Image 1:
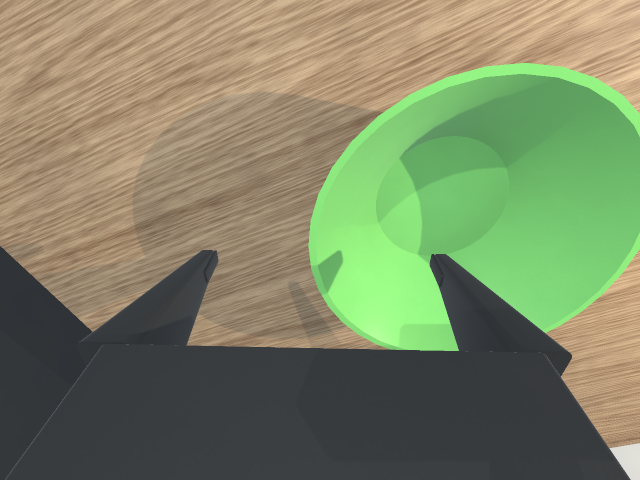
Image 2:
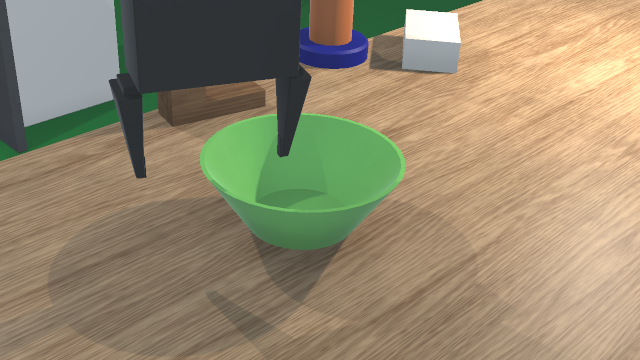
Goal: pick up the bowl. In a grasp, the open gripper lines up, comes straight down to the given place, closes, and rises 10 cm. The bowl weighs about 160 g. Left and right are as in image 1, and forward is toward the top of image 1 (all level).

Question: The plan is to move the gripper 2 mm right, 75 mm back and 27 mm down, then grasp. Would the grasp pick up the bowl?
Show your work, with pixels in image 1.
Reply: Open fingertips: (251, 327) and (403, 330)
Their height above the table: 35 mm
Way in: a finger hits the bowl at (412, 353).
Answer: No

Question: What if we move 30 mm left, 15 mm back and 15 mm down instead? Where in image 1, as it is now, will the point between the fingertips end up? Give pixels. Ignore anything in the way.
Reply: (267, 265)

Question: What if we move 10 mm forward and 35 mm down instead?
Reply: (324, 204)

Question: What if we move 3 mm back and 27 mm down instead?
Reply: (324, 234)

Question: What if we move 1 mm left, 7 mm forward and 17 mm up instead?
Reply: (320, 266)

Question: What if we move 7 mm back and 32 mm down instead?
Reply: (324, 235)

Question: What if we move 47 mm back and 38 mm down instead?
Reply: (323, 285)
